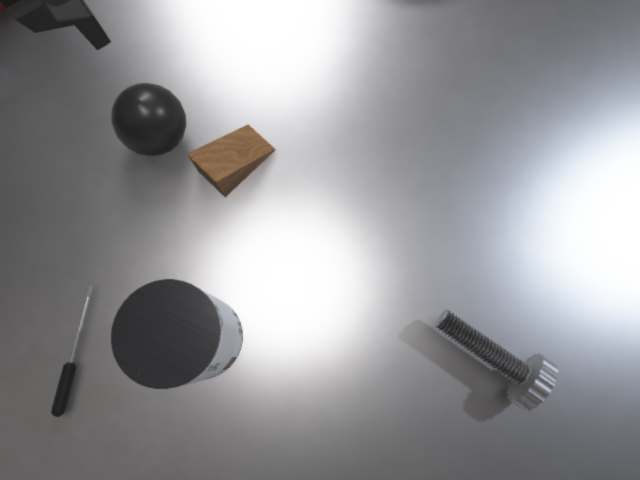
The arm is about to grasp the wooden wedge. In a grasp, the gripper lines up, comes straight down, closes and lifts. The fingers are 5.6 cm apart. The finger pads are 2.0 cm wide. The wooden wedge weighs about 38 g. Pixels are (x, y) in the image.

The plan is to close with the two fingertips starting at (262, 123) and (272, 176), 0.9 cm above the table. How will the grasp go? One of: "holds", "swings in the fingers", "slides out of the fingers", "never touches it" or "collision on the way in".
slides out of the fingers
